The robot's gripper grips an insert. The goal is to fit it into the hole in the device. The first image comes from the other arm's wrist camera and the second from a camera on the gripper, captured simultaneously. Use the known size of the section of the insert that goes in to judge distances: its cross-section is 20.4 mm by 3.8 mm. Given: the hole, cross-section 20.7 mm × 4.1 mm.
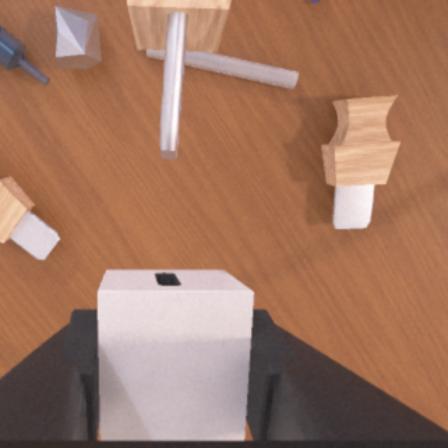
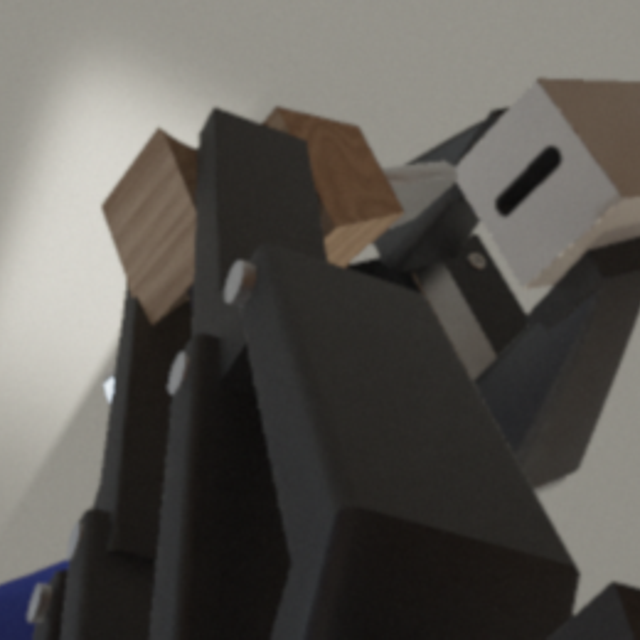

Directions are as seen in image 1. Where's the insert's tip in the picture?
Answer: (168, 155)

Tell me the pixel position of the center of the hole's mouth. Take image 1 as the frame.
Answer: (167, 278)

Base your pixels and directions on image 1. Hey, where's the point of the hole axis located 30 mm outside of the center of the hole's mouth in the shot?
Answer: (169, 139)

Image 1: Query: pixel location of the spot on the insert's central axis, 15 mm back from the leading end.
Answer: (174, 77)

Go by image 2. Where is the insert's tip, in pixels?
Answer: (430, 193)

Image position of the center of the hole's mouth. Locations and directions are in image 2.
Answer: (527, 182)

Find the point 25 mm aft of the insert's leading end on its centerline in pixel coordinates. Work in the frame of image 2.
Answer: (337, 205)

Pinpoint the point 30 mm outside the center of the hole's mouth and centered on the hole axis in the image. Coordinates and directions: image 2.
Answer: (425, 188)

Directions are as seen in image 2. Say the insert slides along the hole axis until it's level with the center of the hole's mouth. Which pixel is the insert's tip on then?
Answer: (519, 187)

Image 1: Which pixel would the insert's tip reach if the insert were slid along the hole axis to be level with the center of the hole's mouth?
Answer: (166, 280)

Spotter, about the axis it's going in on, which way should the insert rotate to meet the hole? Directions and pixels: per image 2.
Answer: Counterclockwise

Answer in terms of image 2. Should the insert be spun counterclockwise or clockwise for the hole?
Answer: Counterclockwise

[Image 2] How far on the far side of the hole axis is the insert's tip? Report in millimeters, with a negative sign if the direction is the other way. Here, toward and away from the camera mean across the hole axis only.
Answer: +2.1

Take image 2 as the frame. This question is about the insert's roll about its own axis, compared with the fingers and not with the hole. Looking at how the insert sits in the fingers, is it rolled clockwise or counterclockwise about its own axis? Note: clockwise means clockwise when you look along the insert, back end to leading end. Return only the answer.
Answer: Clockwise

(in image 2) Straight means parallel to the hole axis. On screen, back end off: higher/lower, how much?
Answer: Lower, 2°

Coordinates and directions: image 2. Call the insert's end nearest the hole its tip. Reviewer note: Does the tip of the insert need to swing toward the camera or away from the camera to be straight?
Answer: The tip needs to swing 2° toward the camera.

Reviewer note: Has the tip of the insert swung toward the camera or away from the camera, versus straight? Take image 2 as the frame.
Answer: The tip has swung 2° away from the camera.
